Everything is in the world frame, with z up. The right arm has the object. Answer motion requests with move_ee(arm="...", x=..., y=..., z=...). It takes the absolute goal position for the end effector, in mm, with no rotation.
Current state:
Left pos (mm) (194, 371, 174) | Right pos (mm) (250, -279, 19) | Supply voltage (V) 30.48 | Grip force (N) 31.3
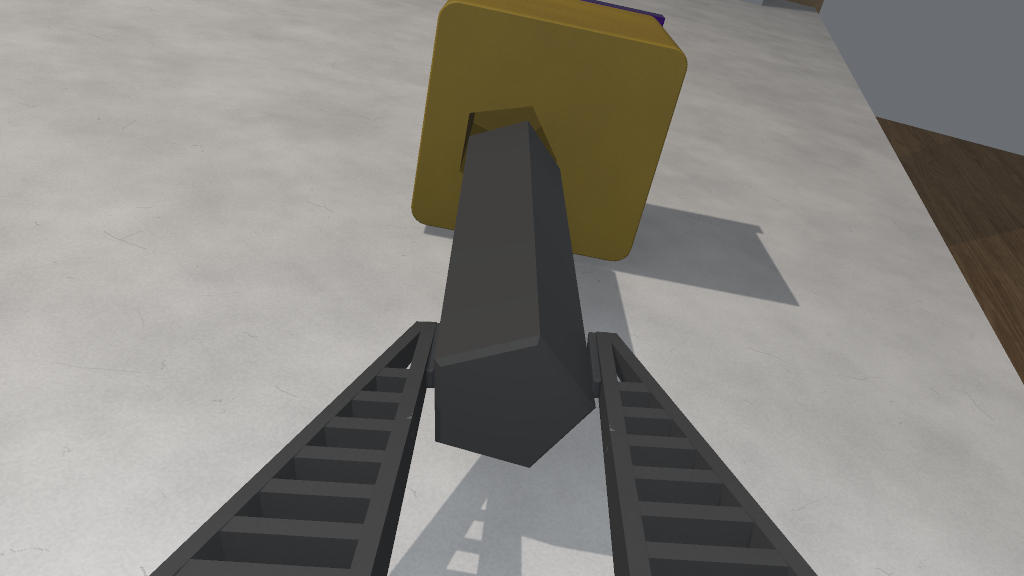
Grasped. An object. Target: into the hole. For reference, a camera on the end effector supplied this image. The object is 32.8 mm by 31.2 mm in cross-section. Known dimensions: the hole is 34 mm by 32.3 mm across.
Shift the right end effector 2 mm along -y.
move_ee(arm="right", x=250, y=-281, z=19)
